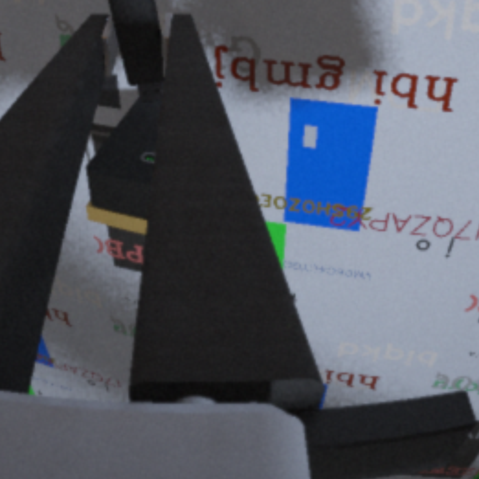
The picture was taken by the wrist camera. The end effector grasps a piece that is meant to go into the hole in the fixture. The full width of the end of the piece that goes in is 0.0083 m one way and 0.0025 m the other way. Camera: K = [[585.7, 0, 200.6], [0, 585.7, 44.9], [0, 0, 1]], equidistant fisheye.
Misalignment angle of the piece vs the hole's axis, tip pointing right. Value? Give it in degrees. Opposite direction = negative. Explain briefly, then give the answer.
Tip at [153, 99]
30 mm back along its center line: [133, 6]
If it were straight, that would be at [149, 7]
The difference has a component of 16.8 px left
At about 3.54 px/mm, that's 16.8 / 3.54 = 4.7 mm
Its tail end leans asin(4.7 / 30) = 9° that way, so its tip points right
Answer: +9

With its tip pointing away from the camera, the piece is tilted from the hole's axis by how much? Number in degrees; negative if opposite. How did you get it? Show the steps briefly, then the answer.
If it were straight, the piece would be seen about 59° from end-on
It's seen about 64° from end-on
Its tail end leans 64 - 59 = 5° farther from the camera, so its tip points closer to the camera
Answer: -5

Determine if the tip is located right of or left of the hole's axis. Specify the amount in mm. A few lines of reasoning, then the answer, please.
Tip at [153, 99], hole at [157, 158]
Gap along the axis ≈ 21.2 mm
Pushed straight in, it lands at [156, 155]
Its miss has a component of 0.5 px left
Scale that way ≈ 3.12 px/mm
Offset = 0.5 / 3.12 = 0.2 mm
Answer: Left, 0.2 mm

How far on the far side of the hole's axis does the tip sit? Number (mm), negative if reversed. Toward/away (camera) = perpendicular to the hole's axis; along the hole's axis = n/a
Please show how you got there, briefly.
Tip at [153, 99], hole at [157, 158]
Gap along the axis ≈ 21.2 mm
Pushed straight in, it lands at [156, 155]
Its miss has a component of 2.9 px farther from the camera
Scale that way ≈ 1.86 px/mm
Offset = 2.9 / 1.86 = 1.6 mm
Answer: +1.6
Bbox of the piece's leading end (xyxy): [140, 96, 167, 102]
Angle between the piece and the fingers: 94 deg
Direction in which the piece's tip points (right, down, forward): [0.17, 0.91, 0.37]
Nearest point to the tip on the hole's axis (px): [154, 102]
